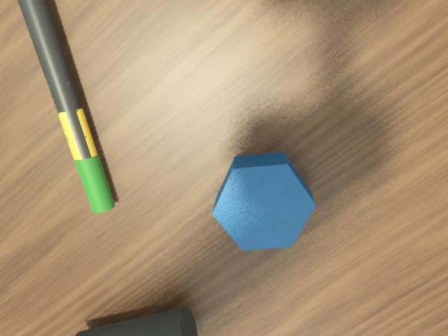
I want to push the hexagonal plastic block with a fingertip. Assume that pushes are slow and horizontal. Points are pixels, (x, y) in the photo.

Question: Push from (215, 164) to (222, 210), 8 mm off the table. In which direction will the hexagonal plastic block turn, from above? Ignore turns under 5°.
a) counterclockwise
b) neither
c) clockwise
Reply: a
